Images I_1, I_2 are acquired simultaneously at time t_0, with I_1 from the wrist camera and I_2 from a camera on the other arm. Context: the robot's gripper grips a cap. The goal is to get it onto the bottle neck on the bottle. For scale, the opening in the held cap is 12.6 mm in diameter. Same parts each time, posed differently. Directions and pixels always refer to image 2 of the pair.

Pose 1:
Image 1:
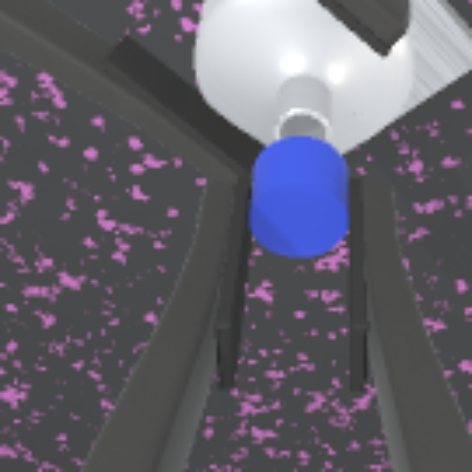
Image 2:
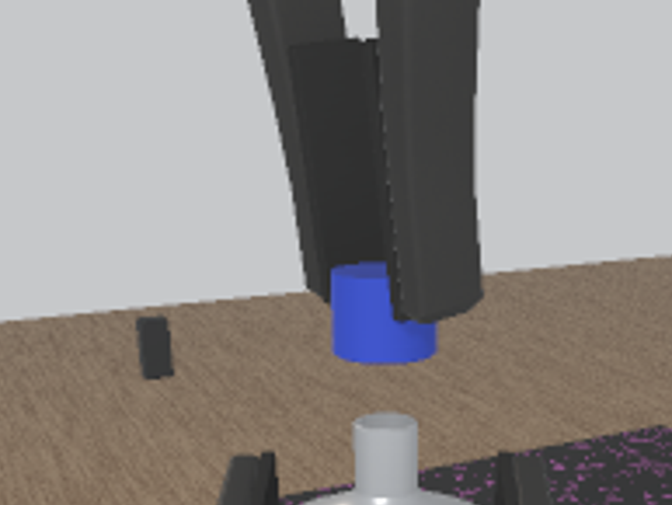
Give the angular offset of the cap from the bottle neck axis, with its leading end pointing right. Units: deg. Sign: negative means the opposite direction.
0.0
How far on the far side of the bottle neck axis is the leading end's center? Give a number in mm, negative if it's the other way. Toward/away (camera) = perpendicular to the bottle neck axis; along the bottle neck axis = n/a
0.0
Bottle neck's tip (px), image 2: (385, 421)
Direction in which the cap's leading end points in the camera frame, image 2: [0.00, 0.94, 0.34]

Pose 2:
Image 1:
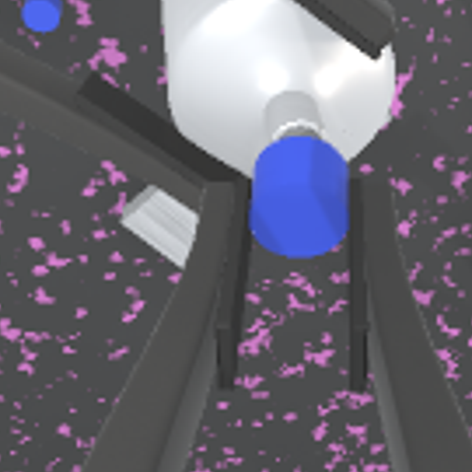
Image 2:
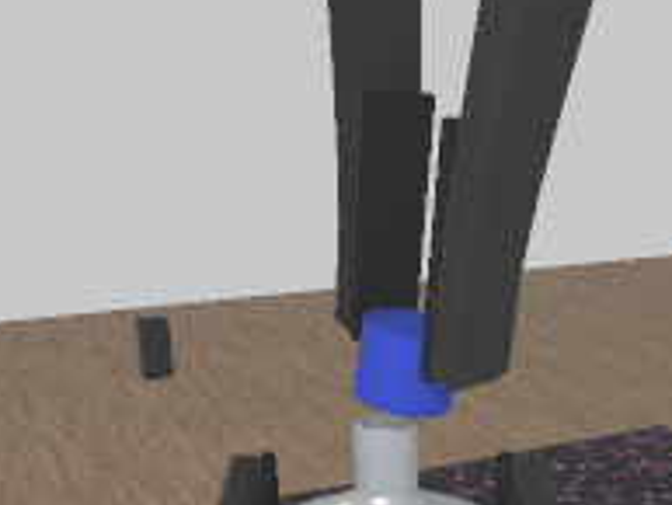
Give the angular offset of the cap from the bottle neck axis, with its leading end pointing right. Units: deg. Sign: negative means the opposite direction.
-10.3
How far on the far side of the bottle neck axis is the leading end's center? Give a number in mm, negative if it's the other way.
1.8
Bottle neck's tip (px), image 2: (385, 421)
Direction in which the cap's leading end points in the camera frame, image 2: [-0.18, 0.90, 0.40]

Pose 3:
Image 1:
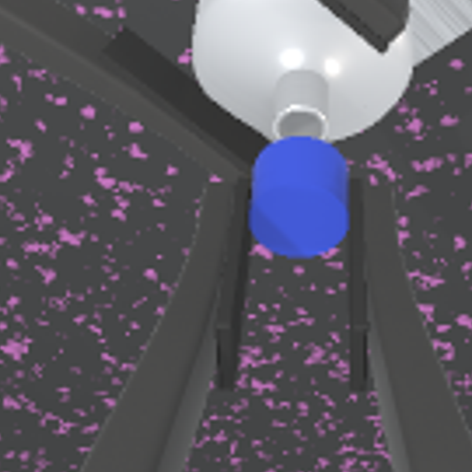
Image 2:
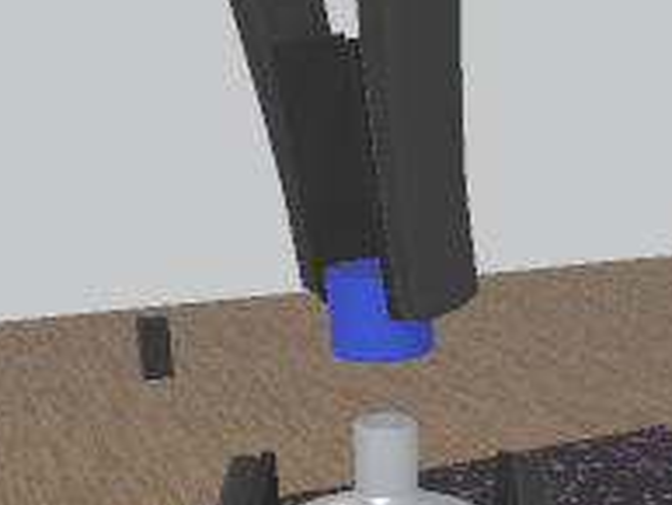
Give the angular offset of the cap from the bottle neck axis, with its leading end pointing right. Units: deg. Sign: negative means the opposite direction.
2.6
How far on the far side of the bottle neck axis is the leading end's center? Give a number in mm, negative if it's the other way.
0.2
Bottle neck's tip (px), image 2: (385, 421)
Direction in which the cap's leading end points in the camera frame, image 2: [0.04, 0.93, 0.38]

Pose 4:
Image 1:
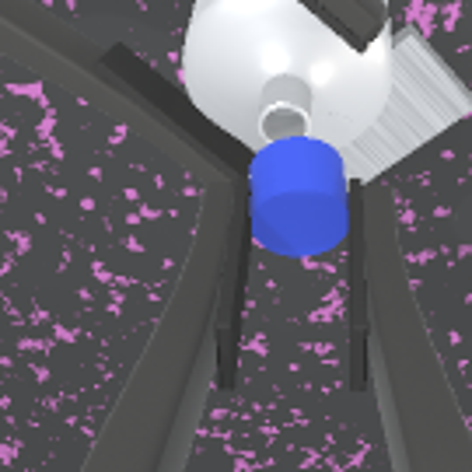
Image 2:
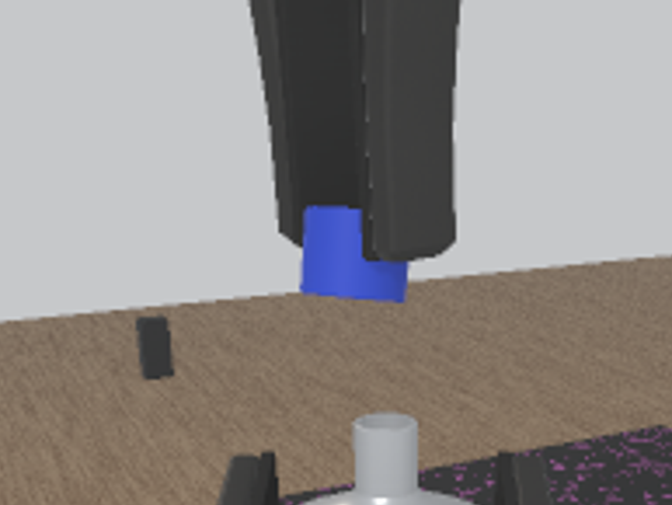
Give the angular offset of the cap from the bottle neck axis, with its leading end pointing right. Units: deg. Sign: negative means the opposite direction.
-5.7
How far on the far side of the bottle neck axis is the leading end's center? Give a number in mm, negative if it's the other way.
0.3
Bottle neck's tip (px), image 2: (385, 421)
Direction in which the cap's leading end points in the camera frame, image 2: [-0.09, 0.98, 0.18]

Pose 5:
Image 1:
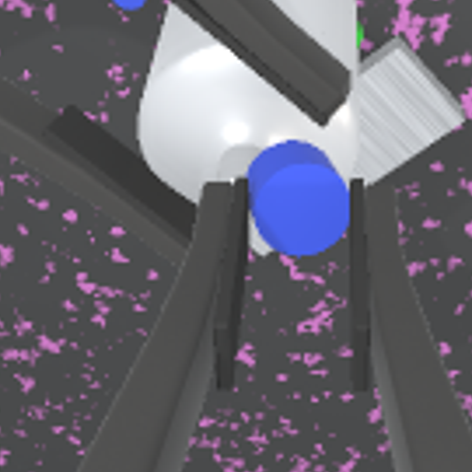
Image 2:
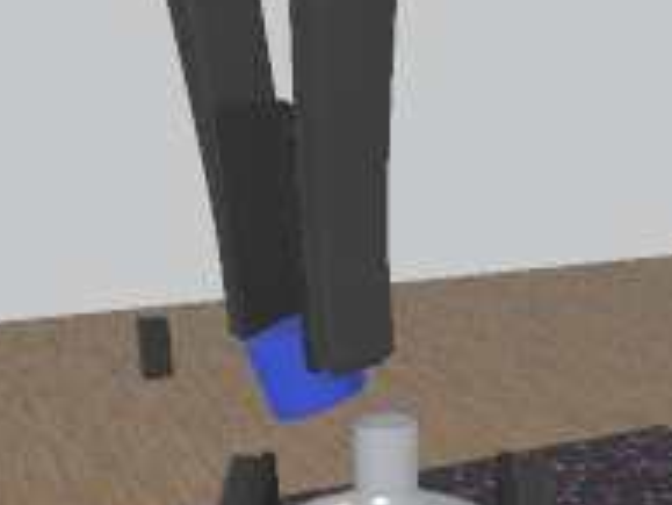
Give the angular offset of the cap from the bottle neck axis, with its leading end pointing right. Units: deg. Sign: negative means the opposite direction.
20.1
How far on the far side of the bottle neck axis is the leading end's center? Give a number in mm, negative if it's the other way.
3.9
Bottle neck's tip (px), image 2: (385, 421)
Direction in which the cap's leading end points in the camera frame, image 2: [0.34, 0.88, 0.33]
